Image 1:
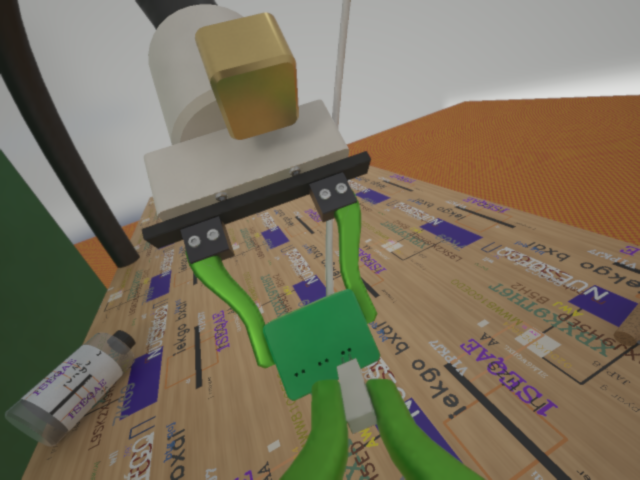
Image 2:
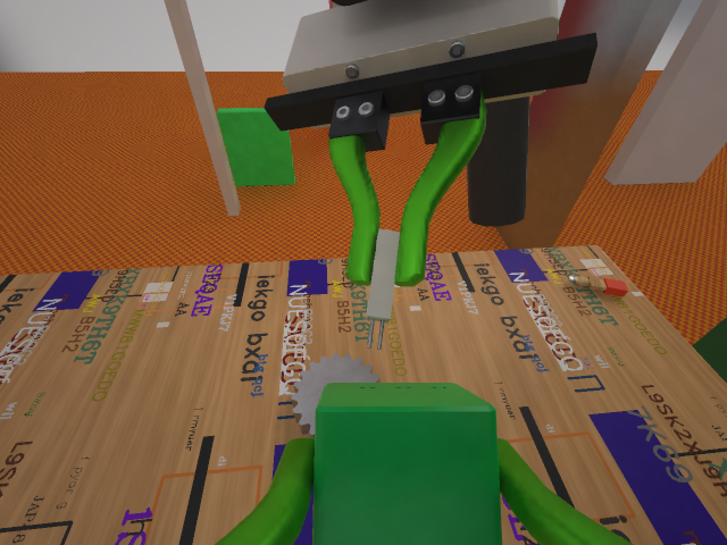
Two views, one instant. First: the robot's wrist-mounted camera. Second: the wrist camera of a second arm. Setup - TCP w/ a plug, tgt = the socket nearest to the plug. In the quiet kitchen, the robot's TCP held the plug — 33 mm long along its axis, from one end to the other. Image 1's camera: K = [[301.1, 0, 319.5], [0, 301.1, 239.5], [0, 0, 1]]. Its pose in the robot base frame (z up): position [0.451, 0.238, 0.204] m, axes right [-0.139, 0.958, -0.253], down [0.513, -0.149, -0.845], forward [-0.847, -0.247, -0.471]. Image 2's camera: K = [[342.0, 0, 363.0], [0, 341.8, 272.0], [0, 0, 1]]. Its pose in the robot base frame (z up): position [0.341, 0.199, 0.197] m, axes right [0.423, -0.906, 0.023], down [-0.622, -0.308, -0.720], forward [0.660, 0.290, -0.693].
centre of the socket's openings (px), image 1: (346, 351)
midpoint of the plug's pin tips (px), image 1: (345, 356)
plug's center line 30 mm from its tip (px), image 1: (360, 414)
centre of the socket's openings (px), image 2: (367, 387)
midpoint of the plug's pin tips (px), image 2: (374, 348)
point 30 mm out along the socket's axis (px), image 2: (367, 267)
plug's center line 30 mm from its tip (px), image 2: (387, 241)
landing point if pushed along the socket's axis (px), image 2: (374, 388)
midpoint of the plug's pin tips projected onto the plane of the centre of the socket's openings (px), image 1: (341, 352)
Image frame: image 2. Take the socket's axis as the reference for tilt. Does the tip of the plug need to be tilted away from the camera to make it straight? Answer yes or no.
yes
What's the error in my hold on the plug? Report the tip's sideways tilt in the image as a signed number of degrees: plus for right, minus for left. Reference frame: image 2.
-7.4°
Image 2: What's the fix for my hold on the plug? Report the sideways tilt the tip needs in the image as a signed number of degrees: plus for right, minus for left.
7.4°
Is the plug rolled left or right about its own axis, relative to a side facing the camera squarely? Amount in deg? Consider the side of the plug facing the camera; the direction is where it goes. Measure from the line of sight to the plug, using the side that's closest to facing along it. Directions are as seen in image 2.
Unclear from this view: probably between 6.0° left and 32.0° right. I'd look again from closer, or from another side.
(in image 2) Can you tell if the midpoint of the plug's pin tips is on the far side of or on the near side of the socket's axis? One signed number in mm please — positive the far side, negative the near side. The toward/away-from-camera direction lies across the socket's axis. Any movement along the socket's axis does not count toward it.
0
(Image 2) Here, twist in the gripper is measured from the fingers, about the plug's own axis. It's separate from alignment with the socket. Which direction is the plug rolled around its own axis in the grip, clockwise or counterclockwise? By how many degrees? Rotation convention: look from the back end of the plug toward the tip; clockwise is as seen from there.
counterclockwise, 23.0°
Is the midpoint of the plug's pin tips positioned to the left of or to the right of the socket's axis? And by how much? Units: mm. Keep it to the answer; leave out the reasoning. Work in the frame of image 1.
left, 2 mm
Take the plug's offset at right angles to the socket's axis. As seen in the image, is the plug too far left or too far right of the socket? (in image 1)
Too far left
